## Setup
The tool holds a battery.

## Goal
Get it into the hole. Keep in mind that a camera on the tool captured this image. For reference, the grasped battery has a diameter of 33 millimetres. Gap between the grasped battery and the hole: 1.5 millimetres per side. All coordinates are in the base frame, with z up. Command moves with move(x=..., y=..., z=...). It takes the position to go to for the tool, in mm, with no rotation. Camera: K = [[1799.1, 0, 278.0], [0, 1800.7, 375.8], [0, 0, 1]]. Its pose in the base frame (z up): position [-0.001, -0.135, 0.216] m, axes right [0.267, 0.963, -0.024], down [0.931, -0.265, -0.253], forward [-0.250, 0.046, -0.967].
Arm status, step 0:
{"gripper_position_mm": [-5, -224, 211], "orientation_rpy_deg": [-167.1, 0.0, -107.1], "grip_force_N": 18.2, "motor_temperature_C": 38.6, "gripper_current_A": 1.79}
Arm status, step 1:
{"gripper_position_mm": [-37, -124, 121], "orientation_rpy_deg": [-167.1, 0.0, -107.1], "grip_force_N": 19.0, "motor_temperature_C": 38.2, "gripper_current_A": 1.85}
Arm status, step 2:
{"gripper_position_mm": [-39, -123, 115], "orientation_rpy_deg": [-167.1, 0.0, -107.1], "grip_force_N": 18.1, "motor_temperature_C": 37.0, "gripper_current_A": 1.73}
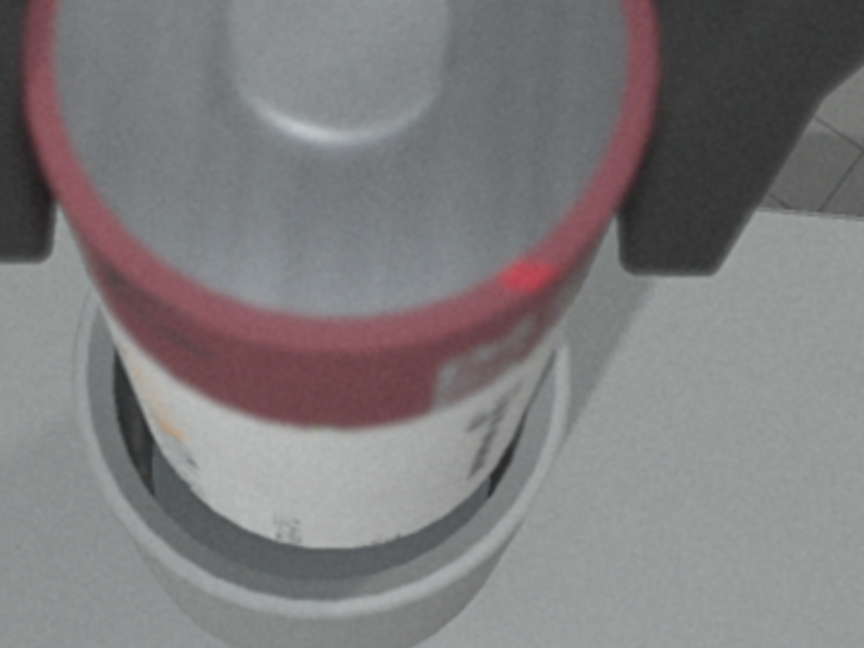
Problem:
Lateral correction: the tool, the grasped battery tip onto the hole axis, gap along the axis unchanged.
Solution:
move(x=-39, y=-124, z=115)
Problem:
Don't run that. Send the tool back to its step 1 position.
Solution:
move(x=-37, y=-124, z=121)
